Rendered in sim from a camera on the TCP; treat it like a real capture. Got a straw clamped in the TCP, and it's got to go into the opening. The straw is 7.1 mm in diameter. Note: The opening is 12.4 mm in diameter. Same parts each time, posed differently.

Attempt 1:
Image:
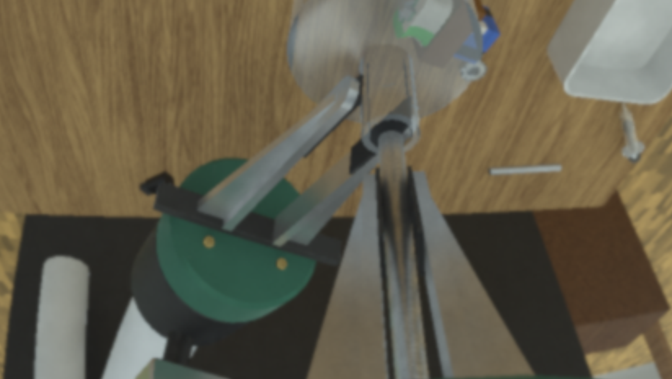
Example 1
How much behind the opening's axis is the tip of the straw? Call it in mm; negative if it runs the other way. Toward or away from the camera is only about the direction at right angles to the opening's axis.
2
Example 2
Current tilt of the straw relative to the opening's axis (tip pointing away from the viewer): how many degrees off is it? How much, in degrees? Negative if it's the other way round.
0

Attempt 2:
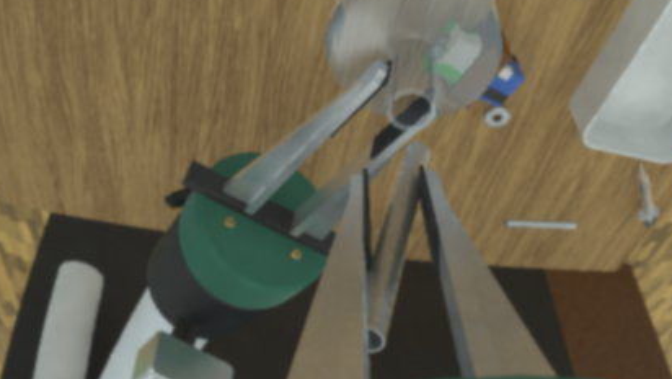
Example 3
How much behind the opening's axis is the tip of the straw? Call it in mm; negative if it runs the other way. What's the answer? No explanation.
1
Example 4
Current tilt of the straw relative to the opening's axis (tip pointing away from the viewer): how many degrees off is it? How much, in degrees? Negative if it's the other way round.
10
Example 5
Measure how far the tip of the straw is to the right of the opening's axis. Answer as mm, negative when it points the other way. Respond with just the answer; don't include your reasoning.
2
